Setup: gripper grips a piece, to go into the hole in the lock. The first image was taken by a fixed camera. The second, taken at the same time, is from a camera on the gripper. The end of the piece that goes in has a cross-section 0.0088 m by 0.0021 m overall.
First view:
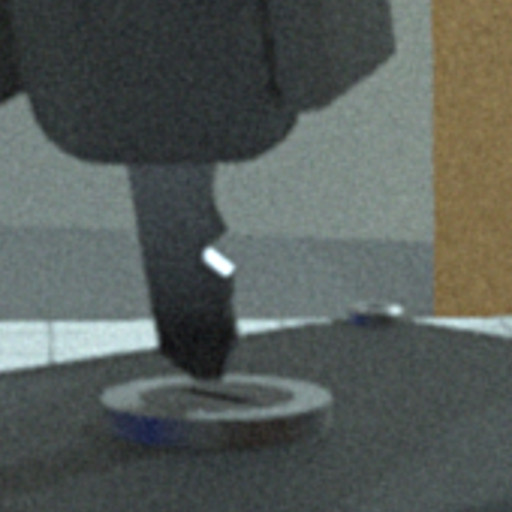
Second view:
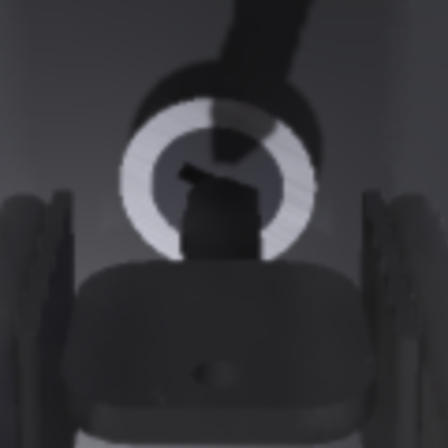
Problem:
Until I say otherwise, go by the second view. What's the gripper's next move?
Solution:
Swing the piece's tail end 2.9° to the left and 8.9° away from the viewer, pivoting on its leading end. Turn it 27.4° clockwise, as seen from its tail end. Move the piece 1.2 mm away from the viewer. Then slide it straight in.
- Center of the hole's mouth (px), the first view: (217, 396)
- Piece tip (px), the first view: (210, 378)
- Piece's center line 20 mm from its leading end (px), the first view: (177, 172)
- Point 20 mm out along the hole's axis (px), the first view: (210, 187)
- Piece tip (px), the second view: (217, 186)
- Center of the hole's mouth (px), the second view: (217, 186)
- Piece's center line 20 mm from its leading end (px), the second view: (217, 270)
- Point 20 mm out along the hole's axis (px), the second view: (203, 296)
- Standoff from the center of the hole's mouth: 2.0 mm
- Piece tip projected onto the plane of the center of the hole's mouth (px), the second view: (218, 177)
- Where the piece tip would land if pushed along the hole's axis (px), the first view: (211, 398)
